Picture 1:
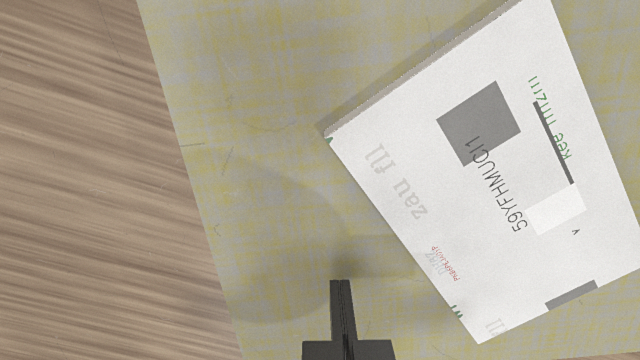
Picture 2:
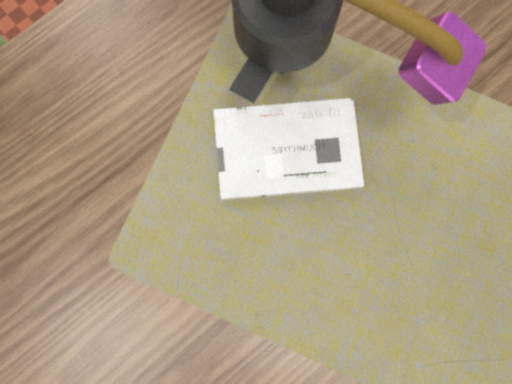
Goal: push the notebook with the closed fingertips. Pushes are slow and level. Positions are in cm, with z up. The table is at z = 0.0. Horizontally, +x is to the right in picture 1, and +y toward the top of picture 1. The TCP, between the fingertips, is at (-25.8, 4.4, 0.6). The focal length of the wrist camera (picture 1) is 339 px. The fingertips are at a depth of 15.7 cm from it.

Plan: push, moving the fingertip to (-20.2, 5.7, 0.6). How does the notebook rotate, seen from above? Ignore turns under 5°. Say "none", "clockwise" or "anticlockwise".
anticlockwise

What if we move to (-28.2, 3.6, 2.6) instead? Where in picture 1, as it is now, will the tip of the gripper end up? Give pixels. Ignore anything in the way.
(284, 341)
